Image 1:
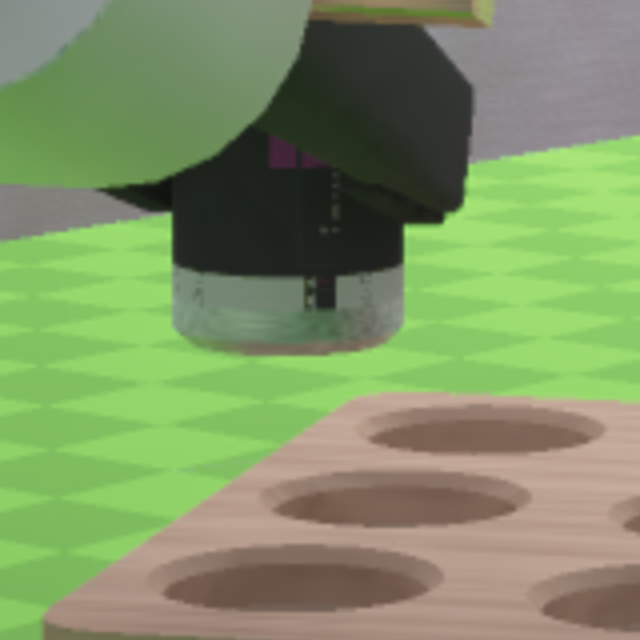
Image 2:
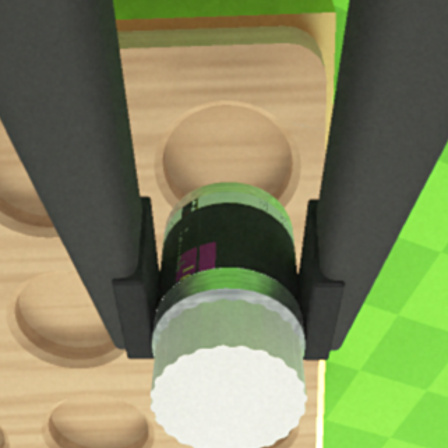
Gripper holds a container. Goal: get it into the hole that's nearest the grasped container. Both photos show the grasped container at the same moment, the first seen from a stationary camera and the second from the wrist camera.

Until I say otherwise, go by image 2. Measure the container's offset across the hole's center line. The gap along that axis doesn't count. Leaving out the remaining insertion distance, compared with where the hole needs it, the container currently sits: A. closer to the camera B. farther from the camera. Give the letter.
A
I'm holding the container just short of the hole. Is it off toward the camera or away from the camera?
It's off toward the camera.
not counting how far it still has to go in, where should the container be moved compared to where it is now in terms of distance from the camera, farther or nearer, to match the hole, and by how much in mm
farther, 1.4 mm
